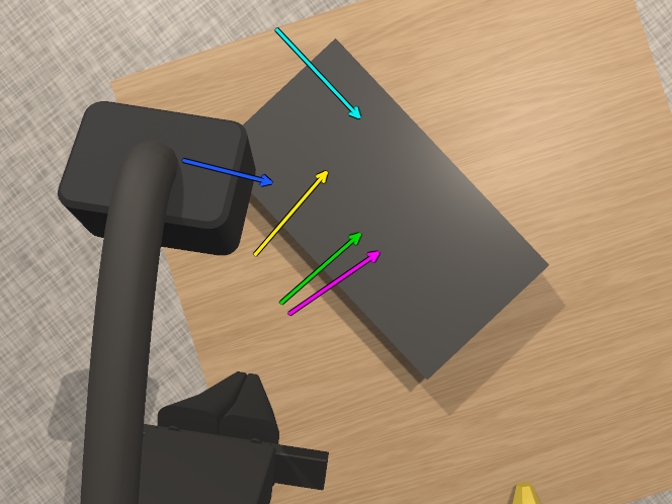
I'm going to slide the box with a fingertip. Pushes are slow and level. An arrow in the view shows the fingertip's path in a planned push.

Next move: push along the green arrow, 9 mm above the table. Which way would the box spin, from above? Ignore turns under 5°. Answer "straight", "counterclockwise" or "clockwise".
straight
